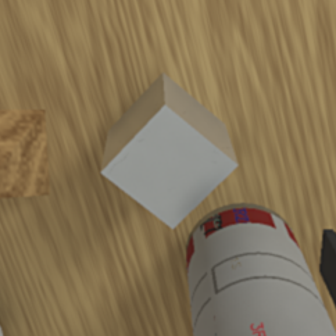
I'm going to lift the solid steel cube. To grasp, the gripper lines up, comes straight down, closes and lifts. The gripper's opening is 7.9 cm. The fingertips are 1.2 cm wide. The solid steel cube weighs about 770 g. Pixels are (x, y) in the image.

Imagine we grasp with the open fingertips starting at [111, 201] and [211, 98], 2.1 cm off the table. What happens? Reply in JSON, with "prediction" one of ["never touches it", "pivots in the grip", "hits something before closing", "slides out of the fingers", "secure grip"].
{"prediction": "secure grip"}
